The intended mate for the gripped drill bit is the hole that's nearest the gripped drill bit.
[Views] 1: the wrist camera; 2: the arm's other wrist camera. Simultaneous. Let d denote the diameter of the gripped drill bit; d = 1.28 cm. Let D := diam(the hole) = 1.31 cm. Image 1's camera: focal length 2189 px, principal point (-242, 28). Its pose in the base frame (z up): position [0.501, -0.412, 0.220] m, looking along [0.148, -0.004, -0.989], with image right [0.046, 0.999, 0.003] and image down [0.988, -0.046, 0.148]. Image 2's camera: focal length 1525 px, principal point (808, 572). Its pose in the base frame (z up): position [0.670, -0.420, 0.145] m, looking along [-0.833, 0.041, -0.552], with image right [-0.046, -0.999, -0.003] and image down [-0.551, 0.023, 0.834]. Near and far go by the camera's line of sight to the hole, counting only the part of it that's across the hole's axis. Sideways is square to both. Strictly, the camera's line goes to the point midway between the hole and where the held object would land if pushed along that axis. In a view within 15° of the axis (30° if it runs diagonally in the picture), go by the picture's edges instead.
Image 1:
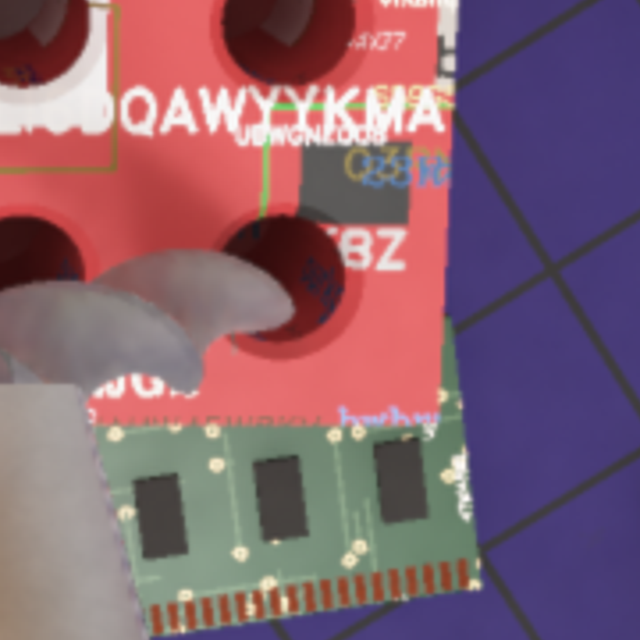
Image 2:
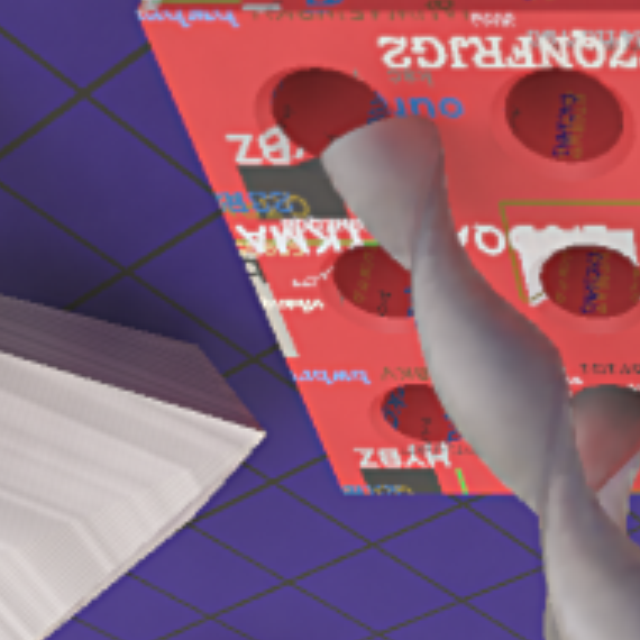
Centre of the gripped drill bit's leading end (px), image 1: (228, 301)
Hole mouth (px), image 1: (283, 282)
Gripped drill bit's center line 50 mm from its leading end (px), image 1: (46, 366)
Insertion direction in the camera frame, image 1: [0.00, -0.15, 0.99]
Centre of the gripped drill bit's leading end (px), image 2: (377, 141)
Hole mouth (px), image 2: (329, 125)
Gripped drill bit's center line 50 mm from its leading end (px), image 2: (568, 506)
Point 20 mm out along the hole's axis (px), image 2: (295, 256)
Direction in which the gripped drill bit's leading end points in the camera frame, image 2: [-0.47, -0.81, 0.36]
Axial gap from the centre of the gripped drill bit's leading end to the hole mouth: 3.6 mm
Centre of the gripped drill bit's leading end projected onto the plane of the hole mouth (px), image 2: (383, 119)
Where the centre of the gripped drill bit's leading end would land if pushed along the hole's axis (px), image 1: (220, 291)

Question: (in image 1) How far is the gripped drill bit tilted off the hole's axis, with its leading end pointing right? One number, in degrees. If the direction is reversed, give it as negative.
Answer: 28

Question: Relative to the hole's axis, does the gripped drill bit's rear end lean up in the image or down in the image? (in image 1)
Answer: Up

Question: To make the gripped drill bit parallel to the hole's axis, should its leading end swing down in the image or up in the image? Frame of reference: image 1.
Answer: Up

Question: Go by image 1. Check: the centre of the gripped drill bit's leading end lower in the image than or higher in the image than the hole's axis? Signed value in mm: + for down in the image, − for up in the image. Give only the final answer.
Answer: 0.9

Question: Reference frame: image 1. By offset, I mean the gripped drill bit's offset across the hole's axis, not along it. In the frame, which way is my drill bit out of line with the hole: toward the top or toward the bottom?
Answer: bottom

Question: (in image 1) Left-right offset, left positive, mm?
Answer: 6.1 mm

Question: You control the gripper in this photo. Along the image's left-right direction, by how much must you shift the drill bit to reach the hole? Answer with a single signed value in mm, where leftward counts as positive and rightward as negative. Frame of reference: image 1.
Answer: -6.1 mm
